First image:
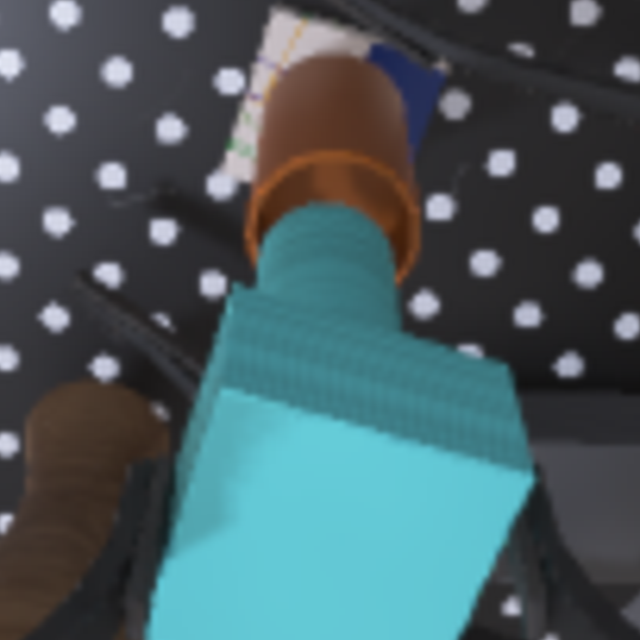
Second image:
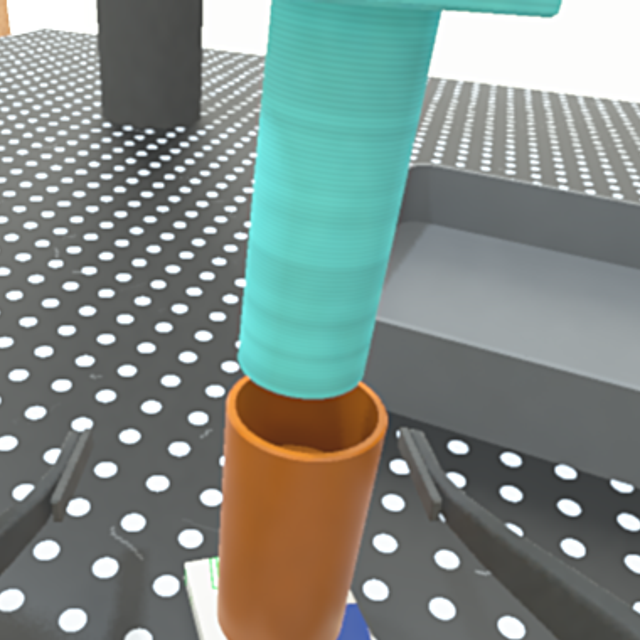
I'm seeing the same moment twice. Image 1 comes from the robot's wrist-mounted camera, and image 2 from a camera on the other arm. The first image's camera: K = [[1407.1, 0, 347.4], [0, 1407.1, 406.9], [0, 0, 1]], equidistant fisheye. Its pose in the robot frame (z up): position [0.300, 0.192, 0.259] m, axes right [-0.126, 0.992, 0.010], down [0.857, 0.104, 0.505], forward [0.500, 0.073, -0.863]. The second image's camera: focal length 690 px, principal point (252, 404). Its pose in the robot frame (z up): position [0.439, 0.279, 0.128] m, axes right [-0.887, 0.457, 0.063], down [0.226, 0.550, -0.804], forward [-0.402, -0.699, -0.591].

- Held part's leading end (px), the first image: (325, 266)
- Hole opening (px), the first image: (333, 233)
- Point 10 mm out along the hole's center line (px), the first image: (333, 260)
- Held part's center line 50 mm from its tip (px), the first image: (327, 435)
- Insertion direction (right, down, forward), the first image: [-0.01, -0.51, 0.86]
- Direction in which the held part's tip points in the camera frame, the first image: [-0.02, -0.48, 0.87]
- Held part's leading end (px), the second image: (301, 361)
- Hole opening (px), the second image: (306, 406)
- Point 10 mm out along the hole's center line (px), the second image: (313, 356)
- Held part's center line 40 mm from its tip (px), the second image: (341, 95)
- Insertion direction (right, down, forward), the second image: [-0.06, 0.80, 0.59]
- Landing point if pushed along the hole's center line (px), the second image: (295, 405)
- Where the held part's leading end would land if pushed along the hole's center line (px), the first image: (326, 242)
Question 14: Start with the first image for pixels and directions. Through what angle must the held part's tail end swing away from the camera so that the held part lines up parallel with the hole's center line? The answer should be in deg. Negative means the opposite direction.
1
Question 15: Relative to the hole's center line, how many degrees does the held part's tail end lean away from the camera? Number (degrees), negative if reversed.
-1
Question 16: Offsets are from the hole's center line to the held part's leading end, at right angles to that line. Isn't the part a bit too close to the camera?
No
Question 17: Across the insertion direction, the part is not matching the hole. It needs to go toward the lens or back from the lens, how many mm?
Toward the lens, 1.5 mm.
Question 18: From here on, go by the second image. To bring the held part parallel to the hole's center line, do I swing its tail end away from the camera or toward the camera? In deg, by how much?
Toward, 1 degree
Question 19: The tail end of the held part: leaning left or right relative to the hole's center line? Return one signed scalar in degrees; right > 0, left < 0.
1
